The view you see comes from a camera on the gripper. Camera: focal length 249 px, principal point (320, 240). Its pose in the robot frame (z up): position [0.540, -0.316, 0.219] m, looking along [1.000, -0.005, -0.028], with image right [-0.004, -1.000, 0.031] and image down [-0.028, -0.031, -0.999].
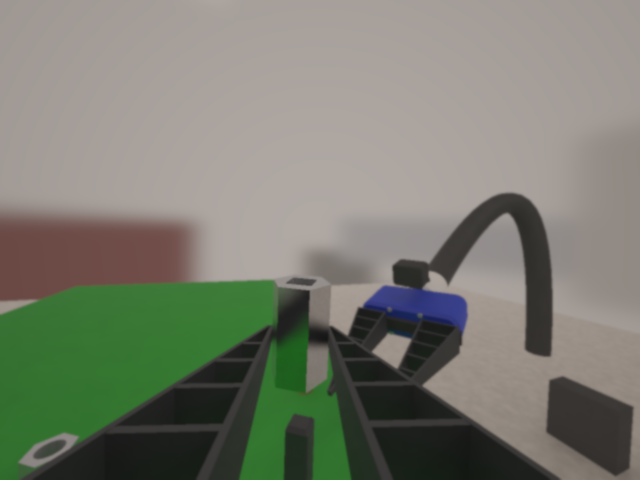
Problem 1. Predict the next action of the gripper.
Tilt the held adapter's upper end 4° away from the viewer, pivoting on its leading end. Twist it 3° clockwise, as seen from its upper end. Move the held adapter 1.7 mm to the right and 4.6 mm away from the viewer. Then push it straight on.

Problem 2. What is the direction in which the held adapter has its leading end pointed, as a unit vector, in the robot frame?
[0.06, 0.01, -1.00]

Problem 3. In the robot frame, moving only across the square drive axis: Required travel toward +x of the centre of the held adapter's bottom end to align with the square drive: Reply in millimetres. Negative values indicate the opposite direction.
4.7

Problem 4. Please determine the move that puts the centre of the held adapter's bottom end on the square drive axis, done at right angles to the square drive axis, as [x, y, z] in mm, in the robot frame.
[4.7, -1.4, 0.0]
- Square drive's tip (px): (300, 421)
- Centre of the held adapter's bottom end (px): (298, 374)
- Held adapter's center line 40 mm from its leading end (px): (301, 297)
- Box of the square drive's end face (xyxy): [287, 412, 312, 431]
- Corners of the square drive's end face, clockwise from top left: (294, 412), (312, 416), (306, 431), (287, 426)
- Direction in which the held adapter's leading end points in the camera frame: [-0.04, 1.00, 0.09]
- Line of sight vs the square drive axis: 52°
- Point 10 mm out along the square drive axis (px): (300, 402)
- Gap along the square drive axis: 28.0 mm
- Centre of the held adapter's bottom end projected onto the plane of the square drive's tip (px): (296, 428)
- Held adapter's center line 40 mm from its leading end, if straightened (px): (300, 296)
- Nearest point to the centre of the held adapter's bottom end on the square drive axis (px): (301, 369)
